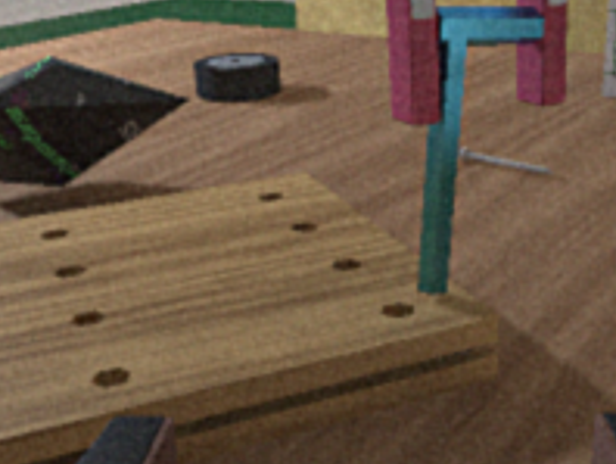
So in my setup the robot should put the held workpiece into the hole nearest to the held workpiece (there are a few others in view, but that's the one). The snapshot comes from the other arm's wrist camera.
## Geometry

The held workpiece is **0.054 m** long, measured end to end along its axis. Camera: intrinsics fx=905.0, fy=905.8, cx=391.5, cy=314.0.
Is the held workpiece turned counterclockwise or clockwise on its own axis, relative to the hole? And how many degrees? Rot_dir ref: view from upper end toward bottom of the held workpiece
Can't tell exactly from this view: somewhere between 34° clockwise and 8° counterclockwise. A closer look or another angle would help.
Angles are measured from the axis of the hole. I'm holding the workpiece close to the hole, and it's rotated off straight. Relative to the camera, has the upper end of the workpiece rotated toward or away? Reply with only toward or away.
away
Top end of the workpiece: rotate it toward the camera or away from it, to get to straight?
Toward
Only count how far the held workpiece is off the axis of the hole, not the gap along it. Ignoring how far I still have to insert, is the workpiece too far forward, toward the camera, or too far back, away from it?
It's too far back.
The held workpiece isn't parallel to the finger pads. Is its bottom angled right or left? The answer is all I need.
Left
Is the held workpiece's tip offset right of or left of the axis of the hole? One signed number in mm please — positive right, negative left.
7
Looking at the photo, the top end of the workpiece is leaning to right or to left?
right
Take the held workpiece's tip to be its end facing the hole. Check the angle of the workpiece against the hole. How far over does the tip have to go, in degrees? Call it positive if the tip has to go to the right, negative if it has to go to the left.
+4°
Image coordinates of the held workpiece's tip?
(432, 289)
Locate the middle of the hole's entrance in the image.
(398, 310)
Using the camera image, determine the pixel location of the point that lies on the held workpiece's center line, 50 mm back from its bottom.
(450, 27)
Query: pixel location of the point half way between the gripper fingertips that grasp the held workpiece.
(479, 111)
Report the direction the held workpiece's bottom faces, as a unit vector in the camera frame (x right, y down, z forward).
[-0.05, 0.91, 0.40]
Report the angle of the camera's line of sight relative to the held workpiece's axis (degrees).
68°
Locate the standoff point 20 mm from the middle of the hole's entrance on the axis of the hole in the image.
(395, 212)
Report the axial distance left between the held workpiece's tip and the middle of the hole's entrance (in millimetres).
2 mm
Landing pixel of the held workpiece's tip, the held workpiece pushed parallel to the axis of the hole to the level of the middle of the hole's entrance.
(432, 296)
